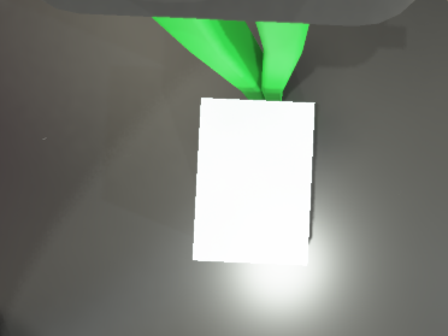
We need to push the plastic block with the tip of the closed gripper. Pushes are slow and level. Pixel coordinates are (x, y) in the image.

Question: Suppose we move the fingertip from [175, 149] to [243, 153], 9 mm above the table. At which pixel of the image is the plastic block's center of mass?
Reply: [260, 183]

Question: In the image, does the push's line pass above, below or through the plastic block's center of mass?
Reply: Above it

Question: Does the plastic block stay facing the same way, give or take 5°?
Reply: No.
